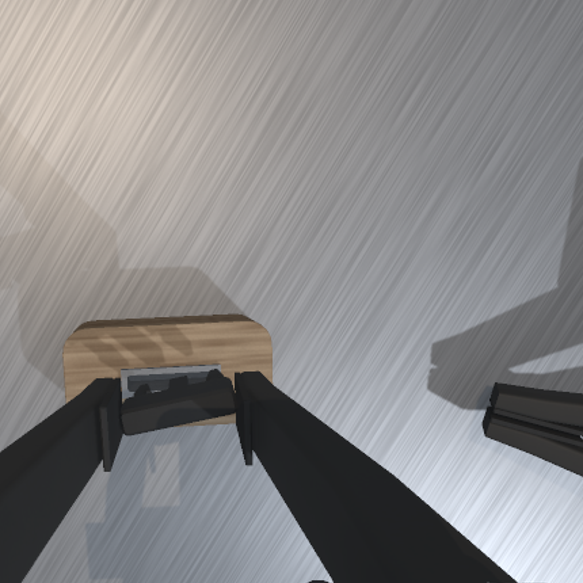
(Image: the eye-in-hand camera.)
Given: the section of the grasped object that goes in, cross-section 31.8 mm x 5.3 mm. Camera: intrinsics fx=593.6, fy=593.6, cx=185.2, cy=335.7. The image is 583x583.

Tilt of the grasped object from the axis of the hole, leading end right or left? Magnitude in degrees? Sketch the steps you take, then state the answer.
Leading end at [180, 383]
30 mm back along its center line: [178, 407]
If it were straight, that would be at [186, 404]
The difference has a component of 7.9 px left
At about 3.24 px/mm, that's 7.9 / 3.24 = 2.4 mm
Its rear end leans asin(2.4 / 30) = 5° that way, so its leading end points right
So: right, 5°

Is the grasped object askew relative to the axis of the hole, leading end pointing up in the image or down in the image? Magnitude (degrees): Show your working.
Leading end at [180, 383]
30 mm back along its center line: [178, 407]
If it were straight, that would be at [186, 404]
The difference has a component of 3.2 px down in the image
At about 3.17 px/mm, that's 3.2 / 3.17 = 1.0 mm
Its rear end leans asin(1.0 / 30) = 2° that way, so its leading end points up in the image
So: up, 2°

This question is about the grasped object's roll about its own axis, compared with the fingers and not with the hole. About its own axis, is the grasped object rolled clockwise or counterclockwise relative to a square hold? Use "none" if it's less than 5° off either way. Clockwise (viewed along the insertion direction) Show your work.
Across its leading end, its midline runs from [141, 392] to [219, 375]
Square in the fingers, that would run from [140, 385] to [220, 382]
So it's rolled about 10° counterclockwise
So: counterclockwise

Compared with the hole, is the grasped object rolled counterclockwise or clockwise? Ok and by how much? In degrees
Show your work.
Across its leading end, its midline runs from [141, 392] to [219, 375]
Matched to the hole, that would run from [140, 385] to [220, 382]
So it's rolled about 10° counterclockwise
So: counterclockwise, 10°

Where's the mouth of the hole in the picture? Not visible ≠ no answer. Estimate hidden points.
[171, 381]

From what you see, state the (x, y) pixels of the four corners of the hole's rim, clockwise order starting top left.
[127, 375], [215, 371], [215, 387], [127, 392]

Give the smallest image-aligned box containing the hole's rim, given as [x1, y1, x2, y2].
[127, 371, 215, 392]

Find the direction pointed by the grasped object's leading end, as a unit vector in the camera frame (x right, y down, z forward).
[0.01, -0.17, 0.99]

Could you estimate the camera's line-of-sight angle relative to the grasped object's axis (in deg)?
14°

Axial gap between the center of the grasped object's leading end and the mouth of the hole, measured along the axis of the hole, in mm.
Unclear when looking along the axis: about 0 to 16 mm. A side view would help.

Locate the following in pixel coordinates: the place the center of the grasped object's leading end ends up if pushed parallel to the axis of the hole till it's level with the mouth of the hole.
[178, 378]

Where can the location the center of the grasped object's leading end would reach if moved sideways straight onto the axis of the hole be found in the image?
[172, 386]
